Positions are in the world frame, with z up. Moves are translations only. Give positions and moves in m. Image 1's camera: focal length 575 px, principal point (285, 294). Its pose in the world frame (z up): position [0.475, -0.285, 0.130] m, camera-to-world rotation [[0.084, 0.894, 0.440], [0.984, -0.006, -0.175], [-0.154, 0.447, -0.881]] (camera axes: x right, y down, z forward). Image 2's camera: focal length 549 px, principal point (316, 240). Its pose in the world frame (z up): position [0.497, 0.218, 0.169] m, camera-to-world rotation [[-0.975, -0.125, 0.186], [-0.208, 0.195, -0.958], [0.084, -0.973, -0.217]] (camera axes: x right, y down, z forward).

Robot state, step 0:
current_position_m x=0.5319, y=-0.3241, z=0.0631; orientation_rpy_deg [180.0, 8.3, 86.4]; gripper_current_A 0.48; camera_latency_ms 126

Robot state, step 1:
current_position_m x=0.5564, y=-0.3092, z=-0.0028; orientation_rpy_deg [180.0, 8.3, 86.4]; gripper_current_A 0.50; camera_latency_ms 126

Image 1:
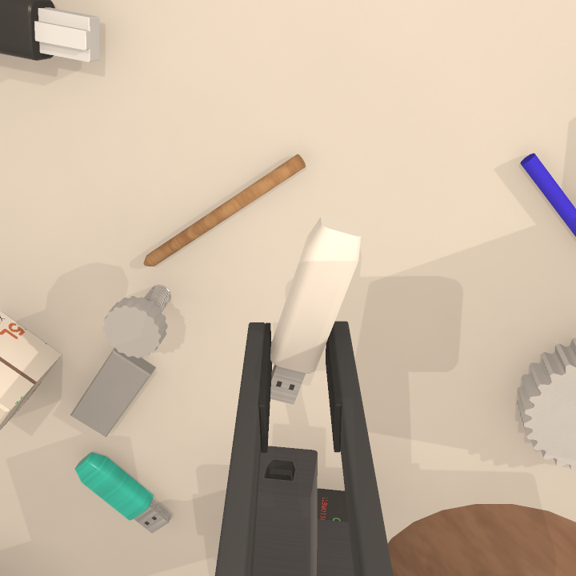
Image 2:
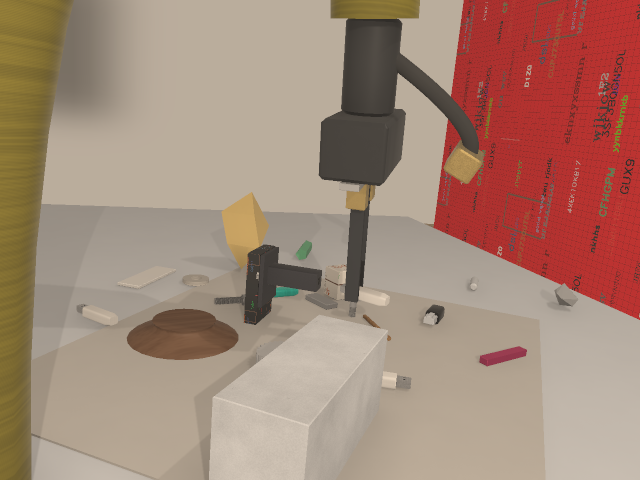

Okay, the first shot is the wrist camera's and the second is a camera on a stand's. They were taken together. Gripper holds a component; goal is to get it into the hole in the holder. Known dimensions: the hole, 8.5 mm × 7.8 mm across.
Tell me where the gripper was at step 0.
x=0.5319, y=-0.3241, z=0.0631

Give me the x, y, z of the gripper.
x=0.5564, y=-0.3092, z=-0.0028
